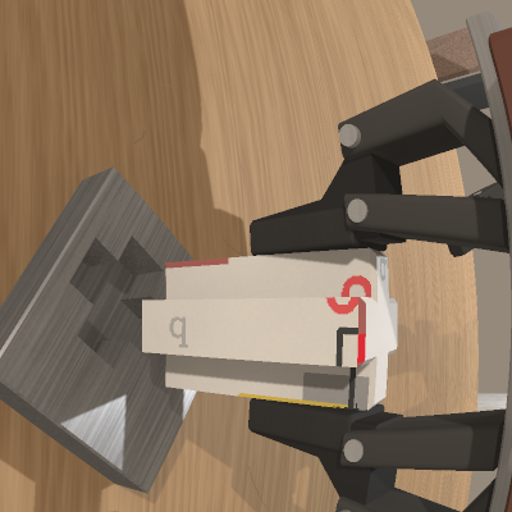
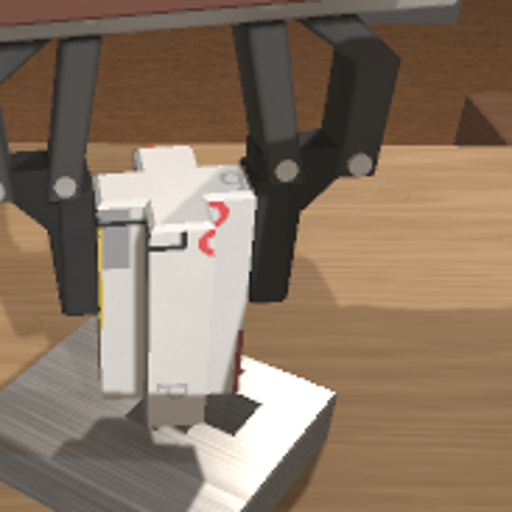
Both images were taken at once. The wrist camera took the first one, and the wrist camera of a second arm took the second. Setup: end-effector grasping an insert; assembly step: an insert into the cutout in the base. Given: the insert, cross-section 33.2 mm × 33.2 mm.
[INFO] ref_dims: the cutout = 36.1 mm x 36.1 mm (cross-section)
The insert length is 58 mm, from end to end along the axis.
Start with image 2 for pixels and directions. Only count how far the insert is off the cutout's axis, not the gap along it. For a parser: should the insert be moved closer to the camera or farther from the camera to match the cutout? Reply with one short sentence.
It should be moved farther from the camera.

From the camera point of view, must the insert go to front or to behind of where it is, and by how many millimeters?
To behind, 10.8 mm

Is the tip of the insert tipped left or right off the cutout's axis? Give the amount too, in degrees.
3 degrees right

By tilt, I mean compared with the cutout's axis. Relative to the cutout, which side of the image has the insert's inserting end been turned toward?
Right

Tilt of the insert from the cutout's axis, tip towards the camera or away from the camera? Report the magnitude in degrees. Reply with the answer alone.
5 degrees away

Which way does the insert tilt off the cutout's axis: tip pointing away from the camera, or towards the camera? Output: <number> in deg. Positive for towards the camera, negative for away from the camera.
-5
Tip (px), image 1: (177, 324)
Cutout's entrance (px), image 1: (123, 300)
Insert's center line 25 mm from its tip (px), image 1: (255, 326)
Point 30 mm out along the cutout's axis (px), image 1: (206, 290)
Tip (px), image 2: (166, 381)
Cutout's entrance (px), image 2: (186, 392)
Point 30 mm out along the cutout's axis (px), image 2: (197, 299)
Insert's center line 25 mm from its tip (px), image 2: (168, 304)
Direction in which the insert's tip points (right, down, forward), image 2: [0.08, 0.77, 0.63]
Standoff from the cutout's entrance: 11.6 mm
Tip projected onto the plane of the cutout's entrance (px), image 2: (163, 416)
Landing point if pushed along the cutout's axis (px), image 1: (148, 325)
